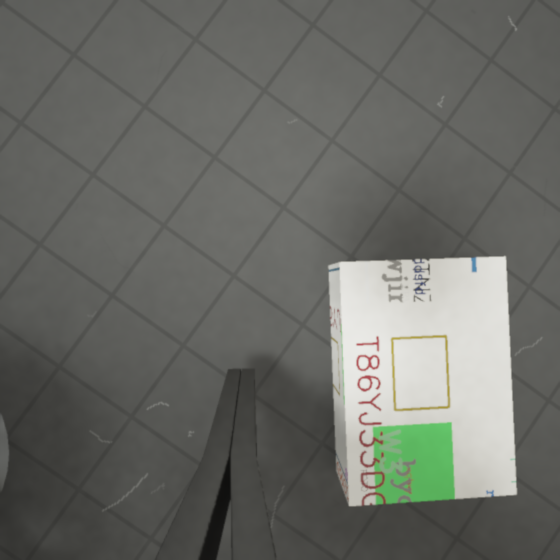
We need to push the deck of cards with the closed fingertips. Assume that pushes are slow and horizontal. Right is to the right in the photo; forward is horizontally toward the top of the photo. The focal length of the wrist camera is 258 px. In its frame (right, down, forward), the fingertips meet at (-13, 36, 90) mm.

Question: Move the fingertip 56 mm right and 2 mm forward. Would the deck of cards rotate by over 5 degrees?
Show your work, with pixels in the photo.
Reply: The push goes from (242, 384) to (398, 376).
In the photo, it goes mostly right.
The center of mass is at (415, 371). Projected to the push's height, it's at (419, 373).
The push's line passes through the center of mass.
Pushing right, through the center of mass, slides it with almost no turn.
Answer: No.

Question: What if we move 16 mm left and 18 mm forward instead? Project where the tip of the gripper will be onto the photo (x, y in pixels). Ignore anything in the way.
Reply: (197, 333)

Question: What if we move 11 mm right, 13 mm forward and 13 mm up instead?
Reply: (274, 357)
